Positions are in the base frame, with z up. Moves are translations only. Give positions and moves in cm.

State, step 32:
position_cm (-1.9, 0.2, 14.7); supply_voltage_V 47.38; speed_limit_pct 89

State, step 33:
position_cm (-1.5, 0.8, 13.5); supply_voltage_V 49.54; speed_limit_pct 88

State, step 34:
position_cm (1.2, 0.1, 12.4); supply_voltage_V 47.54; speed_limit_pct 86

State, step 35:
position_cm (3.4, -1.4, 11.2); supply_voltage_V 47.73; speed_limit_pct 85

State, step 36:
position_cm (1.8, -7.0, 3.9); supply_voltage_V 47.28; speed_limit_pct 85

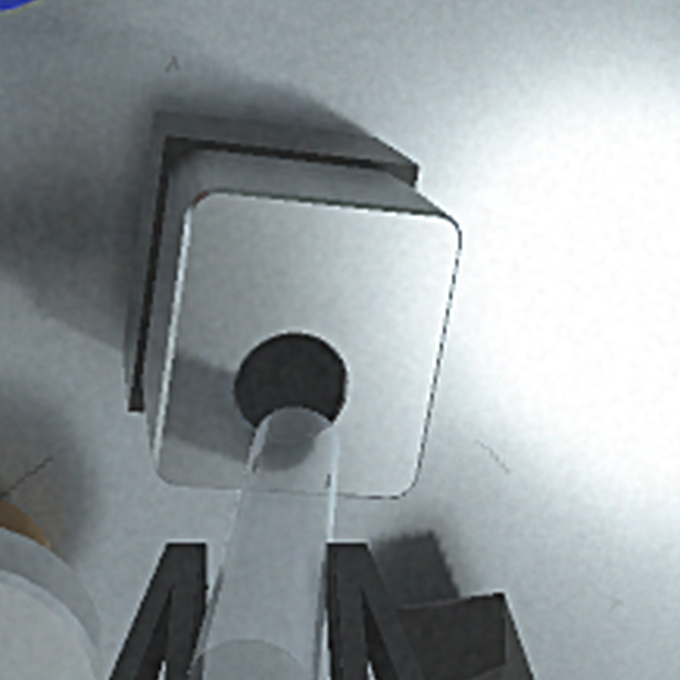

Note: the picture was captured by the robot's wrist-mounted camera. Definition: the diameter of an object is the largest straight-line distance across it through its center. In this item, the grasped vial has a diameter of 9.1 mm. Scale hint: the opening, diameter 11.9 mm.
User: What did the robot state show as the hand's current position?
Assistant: (1.8, -7.0, 3.9)
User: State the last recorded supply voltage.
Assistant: 47.28 V
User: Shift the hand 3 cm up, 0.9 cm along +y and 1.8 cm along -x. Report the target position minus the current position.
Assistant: (-1.8, 0.9, 3.0)
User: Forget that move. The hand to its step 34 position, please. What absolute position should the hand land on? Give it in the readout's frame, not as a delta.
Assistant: (1.2, 0.1, 12.4)
